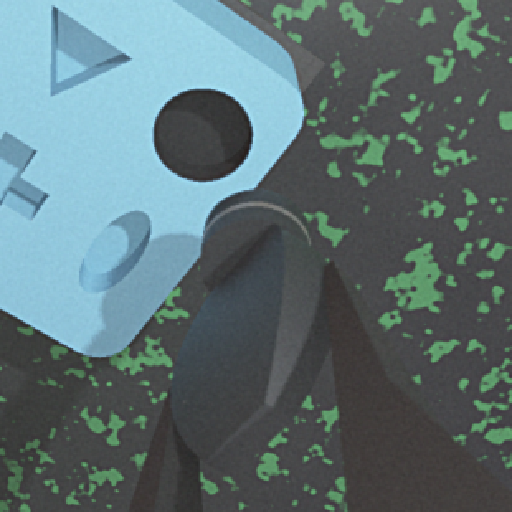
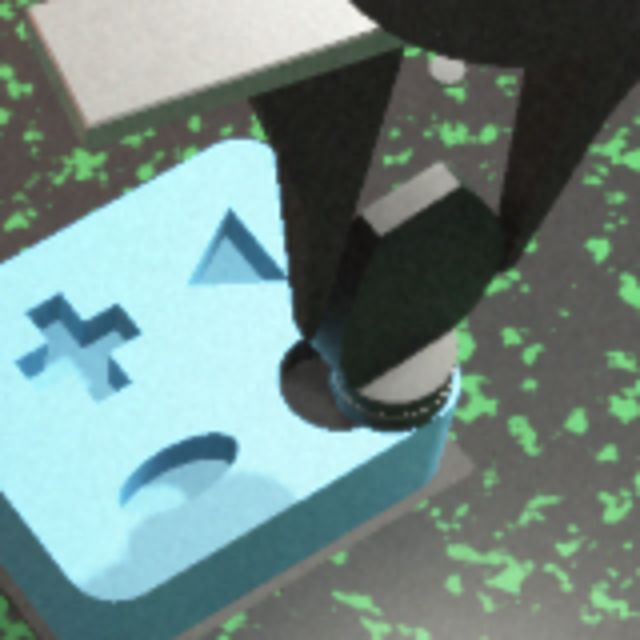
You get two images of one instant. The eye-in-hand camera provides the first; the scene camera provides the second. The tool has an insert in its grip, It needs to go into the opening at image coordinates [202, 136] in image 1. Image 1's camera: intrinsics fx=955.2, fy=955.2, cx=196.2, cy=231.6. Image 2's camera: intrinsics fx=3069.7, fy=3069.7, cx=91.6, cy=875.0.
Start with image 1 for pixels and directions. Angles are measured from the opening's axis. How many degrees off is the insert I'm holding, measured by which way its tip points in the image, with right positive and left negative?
4°
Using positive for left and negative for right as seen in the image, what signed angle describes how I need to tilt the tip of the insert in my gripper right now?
4°
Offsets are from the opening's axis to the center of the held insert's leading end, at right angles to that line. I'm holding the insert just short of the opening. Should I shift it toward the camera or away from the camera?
I should shift it toward the camera.
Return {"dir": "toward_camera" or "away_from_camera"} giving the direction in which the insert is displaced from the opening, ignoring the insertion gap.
{"dir": "away_from_camera"}
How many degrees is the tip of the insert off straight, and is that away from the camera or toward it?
5°, toward the camera
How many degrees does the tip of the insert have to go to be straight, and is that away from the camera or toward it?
5°, away from the camera
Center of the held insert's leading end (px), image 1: (256, 232)
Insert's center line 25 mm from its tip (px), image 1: (253, 304)
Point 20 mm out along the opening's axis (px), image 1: (201, 172)
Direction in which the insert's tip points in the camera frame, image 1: [0.07, -0.53, 0.84]
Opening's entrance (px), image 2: (336, 380)
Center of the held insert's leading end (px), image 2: (391, 382)
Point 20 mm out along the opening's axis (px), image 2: (349, 321)
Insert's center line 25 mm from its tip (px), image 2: (398, 310)
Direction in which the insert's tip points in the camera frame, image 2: [0.04, 0.34, 0.94]
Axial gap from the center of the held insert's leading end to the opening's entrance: 23.7 mm
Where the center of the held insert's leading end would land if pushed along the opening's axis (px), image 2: (374, 450)
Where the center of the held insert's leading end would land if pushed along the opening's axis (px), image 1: (252, 185)
